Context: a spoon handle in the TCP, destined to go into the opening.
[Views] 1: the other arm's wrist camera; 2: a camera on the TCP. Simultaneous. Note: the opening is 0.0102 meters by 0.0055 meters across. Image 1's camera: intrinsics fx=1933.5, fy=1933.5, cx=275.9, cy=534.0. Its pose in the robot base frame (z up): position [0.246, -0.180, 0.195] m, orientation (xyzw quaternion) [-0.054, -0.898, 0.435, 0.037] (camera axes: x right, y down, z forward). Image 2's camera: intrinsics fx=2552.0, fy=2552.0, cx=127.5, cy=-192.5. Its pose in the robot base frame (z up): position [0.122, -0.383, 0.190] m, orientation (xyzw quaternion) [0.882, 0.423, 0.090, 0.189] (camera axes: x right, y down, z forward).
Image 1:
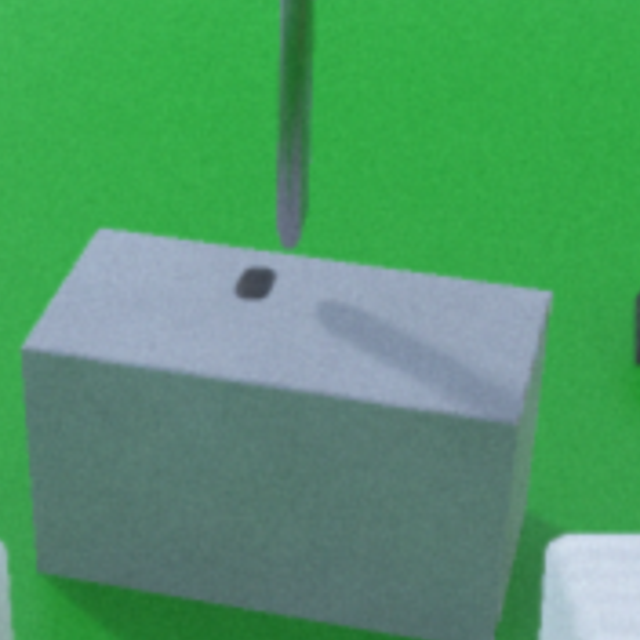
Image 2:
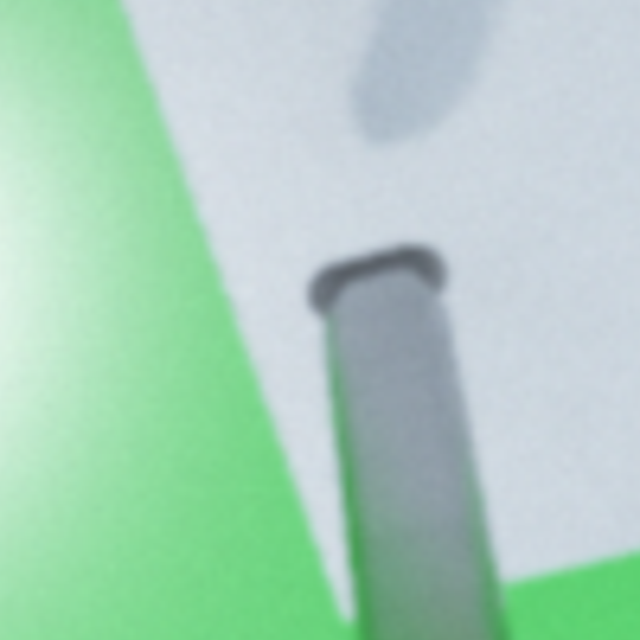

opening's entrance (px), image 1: x=255, y=283
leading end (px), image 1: x=291, y=240
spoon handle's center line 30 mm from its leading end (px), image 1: x=296, y=51
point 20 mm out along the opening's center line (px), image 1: x=257, y=164
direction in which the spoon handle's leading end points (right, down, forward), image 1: [-0.02, 0.79, 0.62]
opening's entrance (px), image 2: x=377, y=284
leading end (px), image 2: x=380, y=290
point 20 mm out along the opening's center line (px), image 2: x=405, y=470
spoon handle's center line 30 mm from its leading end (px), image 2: x=428, y=609
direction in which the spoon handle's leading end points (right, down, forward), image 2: [0.00, -0.41, 0.91]
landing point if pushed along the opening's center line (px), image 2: x=368, y=216
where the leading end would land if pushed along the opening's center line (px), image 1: x=290, y=291
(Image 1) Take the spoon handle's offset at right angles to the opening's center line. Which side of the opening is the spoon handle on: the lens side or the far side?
the lens side
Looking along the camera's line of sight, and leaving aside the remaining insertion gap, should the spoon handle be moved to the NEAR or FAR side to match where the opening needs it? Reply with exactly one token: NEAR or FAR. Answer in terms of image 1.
FAR
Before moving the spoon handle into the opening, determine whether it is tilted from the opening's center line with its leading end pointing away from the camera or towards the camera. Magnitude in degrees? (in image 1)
0 degrees
